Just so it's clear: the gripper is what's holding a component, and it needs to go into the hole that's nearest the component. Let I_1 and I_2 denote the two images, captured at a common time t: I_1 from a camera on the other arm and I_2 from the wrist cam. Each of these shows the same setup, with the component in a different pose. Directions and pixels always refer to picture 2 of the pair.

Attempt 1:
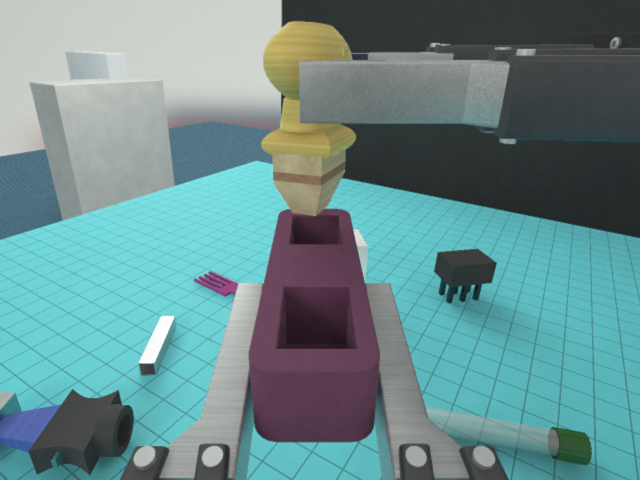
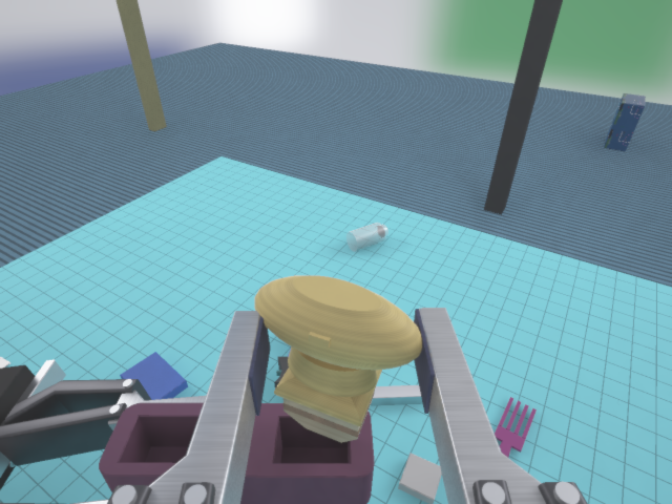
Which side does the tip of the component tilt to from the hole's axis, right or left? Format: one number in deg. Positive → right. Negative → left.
-2
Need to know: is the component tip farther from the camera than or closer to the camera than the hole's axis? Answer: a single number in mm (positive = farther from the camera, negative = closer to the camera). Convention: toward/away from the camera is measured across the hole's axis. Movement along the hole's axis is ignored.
+2
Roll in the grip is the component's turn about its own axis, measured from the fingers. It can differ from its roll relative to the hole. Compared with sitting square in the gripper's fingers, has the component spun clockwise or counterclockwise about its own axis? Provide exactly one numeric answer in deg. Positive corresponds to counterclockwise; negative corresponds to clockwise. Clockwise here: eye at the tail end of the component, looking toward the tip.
-22
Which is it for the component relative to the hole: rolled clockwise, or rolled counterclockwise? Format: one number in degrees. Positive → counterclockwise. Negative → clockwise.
-22

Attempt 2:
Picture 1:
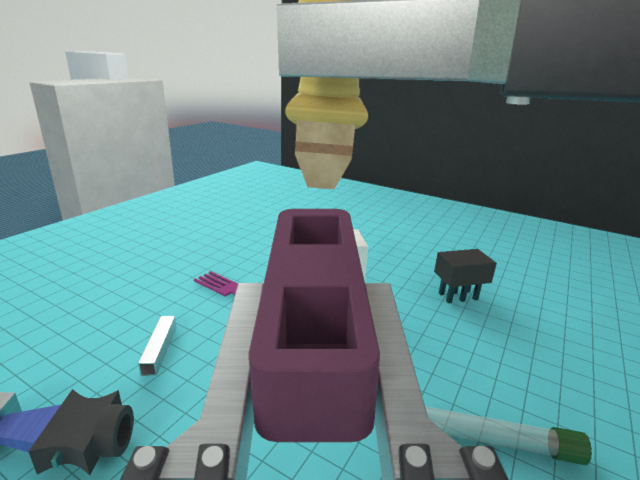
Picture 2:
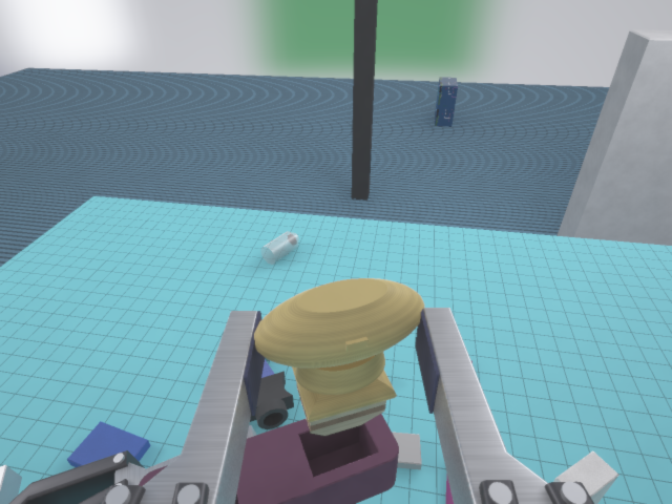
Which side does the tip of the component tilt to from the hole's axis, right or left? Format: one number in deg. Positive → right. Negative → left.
-2
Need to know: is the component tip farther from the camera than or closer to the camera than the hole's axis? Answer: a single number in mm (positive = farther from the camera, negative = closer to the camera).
-2
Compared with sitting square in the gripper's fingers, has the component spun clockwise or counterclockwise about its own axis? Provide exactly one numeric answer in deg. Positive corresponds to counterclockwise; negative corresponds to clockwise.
+18
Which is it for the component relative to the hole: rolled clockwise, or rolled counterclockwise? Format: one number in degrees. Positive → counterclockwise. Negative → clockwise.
-3

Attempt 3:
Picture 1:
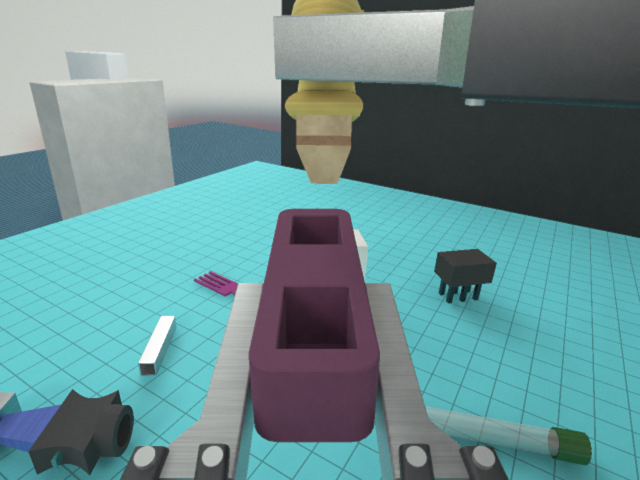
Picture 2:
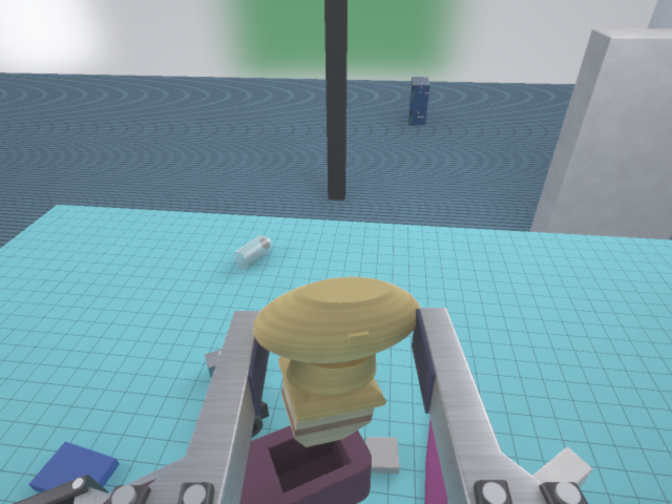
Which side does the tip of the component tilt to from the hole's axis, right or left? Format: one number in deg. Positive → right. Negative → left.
-9
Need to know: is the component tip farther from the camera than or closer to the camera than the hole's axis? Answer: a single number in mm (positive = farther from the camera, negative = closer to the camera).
-2
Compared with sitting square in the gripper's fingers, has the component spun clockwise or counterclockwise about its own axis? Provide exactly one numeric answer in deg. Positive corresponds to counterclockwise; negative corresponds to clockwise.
+19
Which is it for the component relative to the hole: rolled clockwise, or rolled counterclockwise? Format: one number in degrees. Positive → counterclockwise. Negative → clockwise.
-5

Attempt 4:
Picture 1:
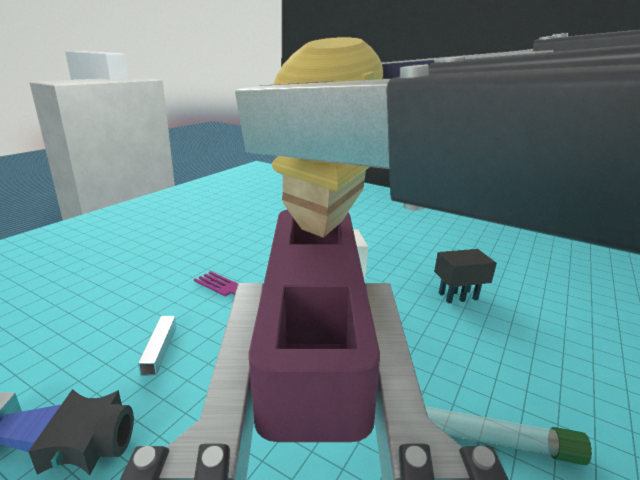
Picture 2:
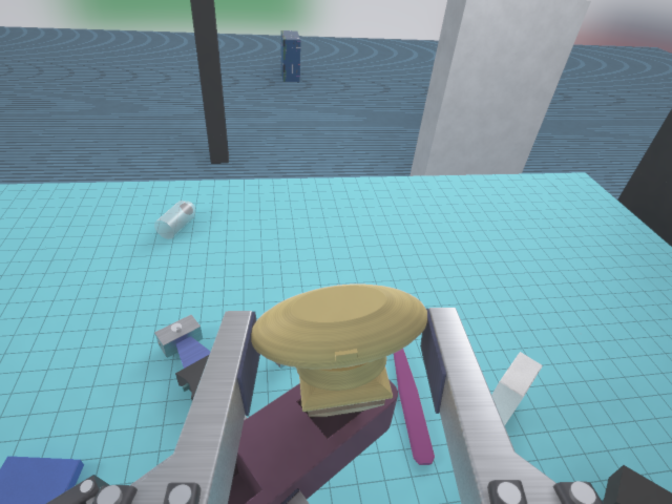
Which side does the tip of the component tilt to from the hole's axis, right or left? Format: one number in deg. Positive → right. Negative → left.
+4
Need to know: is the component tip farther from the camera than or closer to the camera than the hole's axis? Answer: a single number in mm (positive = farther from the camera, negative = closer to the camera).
-2
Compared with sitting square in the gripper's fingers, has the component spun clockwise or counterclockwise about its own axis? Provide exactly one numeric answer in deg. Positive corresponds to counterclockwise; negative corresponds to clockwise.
+8
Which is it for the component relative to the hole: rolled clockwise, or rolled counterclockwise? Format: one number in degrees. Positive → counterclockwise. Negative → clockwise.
-32
